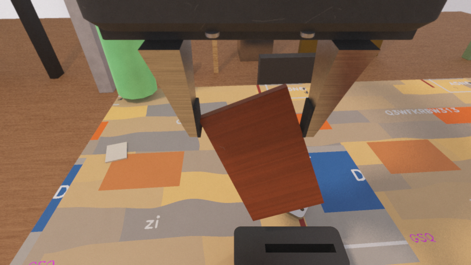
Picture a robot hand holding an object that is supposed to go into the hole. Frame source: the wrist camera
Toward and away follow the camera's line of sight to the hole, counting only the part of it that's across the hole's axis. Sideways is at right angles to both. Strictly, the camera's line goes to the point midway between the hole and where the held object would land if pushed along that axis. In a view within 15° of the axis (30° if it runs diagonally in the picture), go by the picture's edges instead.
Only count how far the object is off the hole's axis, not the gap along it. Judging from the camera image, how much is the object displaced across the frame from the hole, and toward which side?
15 mm toward the left
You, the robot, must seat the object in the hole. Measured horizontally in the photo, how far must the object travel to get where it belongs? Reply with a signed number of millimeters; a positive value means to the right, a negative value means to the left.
+15 mm
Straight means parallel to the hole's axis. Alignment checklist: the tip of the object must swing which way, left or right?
left
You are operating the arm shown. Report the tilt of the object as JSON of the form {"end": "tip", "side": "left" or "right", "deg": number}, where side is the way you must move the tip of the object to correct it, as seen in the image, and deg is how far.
{"end": "tip", "side": "left", "deg": 24}
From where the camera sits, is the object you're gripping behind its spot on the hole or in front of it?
Behind
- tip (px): (286, 209)
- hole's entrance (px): (300, 248)
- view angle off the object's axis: 43°
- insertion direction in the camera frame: [0.00, 0.79, 0.61]
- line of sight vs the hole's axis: 30°
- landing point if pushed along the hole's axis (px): (282, 231)
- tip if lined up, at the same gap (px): (307, 226)
